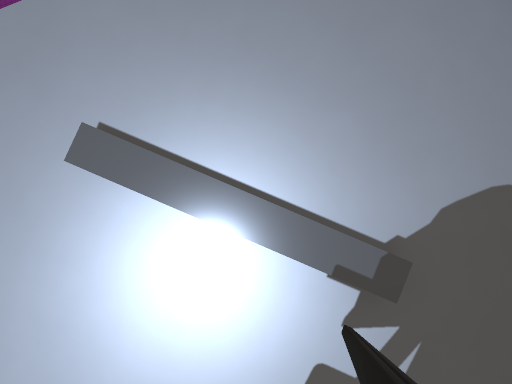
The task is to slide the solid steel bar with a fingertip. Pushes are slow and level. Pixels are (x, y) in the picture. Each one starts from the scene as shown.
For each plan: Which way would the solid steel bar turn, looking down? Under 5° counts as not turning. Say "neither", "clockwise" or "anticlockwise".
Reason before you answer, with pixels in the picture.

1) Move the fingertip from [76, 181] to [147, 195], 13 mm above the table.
Center of mass: [237, 211]
Looking along the push, its line passes 1 mm right of the center of mass.
That leaves almost no lever to turn it.
Answer: neither

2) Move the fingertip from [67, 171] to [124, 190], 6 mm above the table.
Center of mass: [237, 211]
Looking along the push, its line passes 13 mm right of the center of mass.
The fingertip meets that side 86° from head-on, so it slides along it, and the force ends up near the center of mass.
Answer: neither
